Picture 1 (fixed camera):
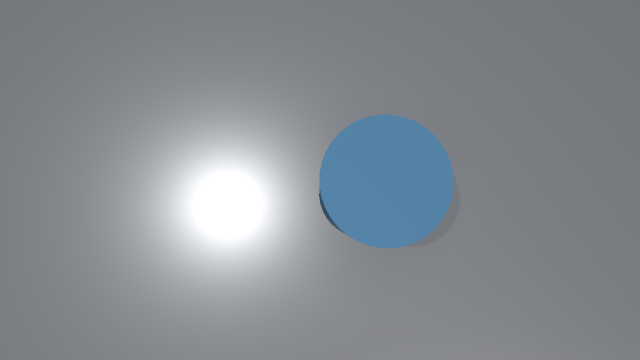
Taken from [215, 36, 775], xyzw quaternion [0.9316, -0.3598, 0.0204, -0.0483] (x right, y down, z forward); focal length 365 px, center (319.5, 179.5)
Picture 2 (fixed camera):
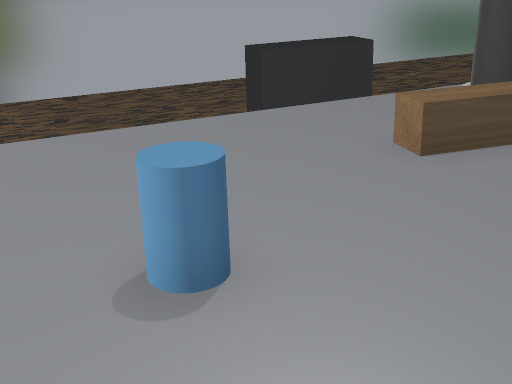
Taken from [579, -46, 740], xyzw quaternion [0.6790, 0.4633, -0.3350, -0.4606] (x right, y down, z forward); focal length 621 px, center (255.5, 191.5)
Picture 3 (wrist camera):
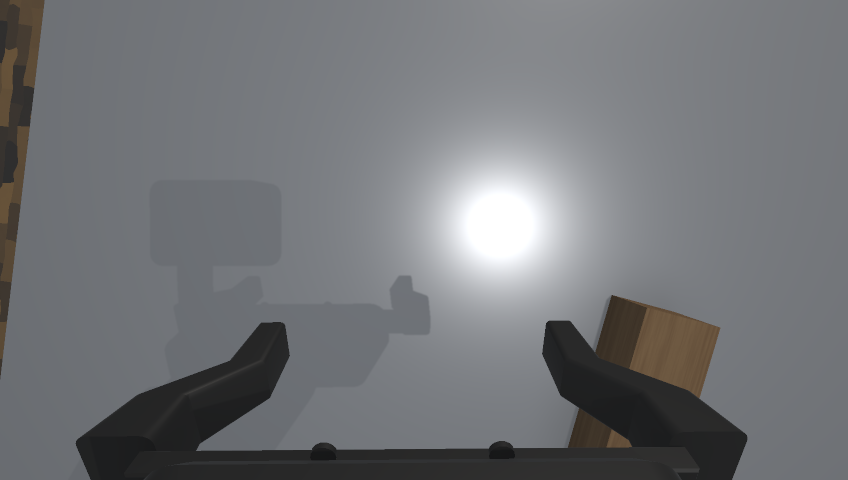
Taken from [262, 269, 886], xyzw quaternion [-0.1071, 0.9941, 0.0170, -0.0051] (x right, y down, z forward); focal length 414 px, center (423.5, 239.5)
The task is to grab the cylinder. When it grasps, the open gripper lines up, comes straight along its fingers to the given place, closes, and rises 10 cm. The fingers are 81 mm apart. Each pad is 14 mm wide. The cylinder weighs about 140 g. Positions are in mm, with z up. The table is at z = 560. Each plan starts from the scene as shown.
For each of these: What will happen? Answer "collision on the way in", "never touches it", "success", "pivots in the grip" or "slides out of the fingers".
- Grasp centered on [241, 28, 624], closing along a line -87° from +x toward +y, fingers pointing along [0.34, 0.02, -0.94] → success
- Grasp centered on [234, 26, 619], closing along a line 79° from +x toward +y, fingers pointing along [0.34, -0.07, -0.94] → success
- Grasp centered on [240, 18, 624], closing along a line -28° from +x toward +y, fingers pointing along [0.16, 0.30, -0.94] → success
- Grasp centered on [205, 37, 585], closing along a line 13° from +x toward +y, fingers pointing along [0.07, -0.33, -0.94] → collision on the way in
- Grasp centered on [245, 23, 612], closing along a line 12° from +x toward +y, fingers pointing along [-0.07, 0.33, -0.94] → success
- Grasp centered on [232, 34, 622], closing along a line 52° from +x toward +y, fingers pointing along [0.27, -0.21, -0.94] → success
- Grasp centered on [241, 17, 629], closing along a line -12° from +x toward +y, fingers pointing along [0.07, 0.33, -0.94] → success
